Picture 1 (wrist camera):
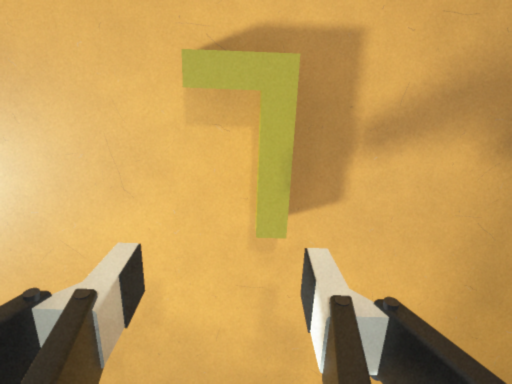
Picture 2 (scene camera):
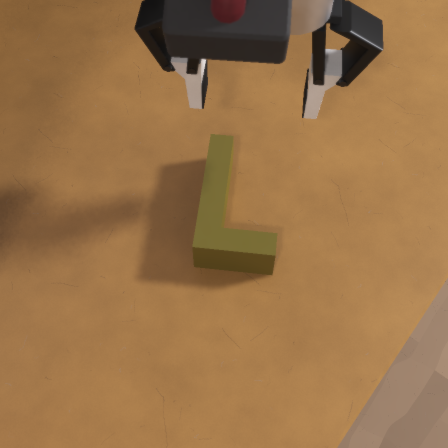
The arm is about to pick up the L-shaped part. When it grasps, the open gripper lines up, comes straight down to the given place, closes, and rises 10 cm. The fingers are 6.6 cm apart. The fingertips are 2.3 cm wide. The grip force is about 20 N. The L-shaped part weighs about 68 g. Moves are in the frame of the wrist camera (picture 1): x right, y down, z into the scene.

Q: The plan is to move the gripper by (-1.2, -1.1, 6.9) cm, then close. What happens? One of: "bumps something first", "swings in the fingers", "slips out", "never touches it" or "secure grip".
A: bumps something first
